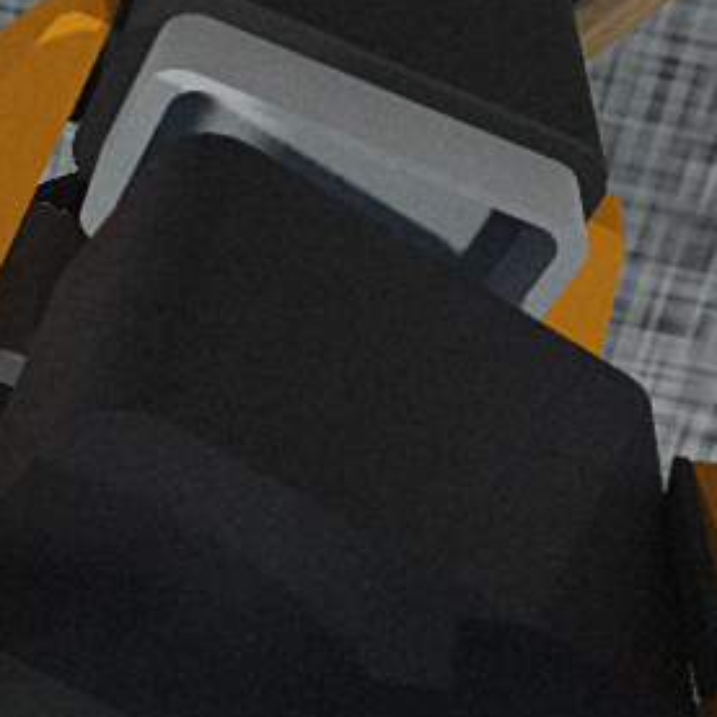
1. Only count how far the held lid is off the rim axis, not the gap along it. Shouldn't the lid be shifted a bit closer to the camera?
Yes

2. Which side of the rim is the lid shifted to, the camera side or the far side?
The far side, 1.4 mm.

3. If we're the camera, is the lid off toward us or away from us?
away from us

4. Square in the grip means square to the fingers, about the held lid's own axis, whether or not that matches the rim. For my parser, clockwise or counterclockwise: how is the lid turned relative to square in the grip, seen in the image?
clockwise

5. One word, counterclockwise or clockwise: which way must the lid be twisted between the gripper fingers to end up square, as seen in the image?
counterclockwise

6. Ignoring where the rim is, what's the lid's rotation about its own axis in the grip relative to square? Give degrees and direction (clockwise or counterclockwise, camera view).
31.6° clockwise

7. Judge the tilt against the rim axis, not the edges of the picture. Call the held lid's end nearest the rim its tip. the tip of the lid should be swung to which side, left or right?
left

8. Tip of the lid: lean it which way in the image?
Left

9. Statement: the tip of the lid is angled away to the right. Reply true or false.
true

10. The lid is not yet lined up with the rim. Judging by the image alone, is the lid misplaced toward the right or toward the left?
Toward the right

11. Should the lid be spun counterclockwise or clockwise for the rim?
Counterclockwise
